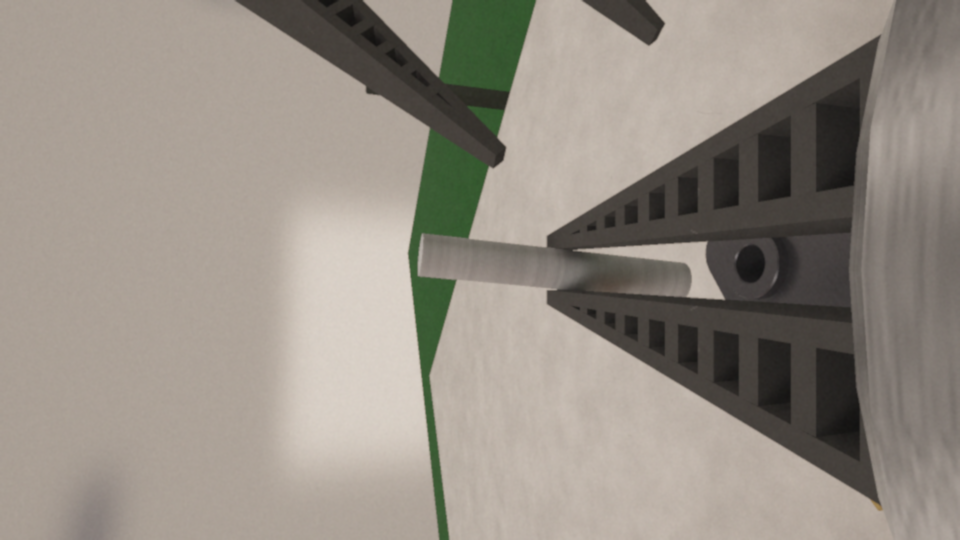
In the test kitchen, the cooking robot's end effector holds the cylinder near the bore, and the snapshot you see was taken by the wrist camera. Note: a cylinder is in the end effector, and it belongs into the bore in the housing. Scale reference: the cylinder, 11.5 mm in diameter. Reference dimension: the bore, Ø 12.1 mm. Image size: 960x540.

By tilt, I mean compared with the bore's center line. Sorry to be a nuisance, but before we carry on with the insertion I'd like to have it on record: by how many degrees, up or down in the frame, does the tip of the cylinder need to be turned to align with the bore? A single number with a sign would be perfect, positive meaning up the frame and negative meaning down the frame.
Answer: +4°
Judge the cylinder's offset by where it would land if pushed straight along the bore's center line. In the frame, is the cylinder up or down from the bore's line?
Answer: It's down from the line in the frame.
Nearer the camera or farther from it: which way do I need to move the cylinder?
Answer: Farther from it.
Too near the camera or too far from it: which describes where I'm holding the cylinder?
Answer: Too near the camera.
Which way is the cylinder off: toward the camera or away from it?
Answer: Toward the camera, 3.4 mm.
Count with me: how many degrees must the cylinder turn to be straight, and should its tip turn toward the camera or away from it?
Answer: 5 degrees, away from the camera.
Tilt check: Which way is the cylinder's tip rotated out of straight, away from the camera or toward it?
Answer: The tip is rotated 5° toward the camera.
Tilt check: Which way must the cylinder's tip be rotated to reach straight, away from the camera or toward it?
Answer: The tip must be rotated 5° away from the camera.
